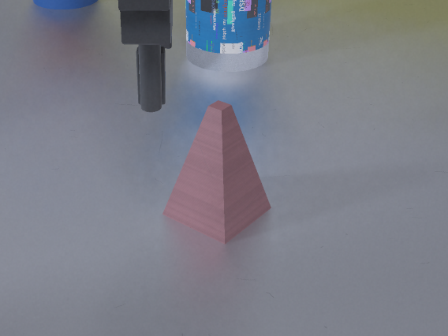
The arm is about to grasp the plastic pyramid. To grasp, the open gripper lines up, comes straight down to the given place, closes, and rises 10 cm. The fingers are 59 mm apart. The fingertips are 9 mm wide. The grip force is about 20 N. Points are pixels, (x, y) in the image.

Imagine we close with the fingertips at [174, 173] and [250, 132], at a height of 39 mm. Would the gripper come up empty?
No
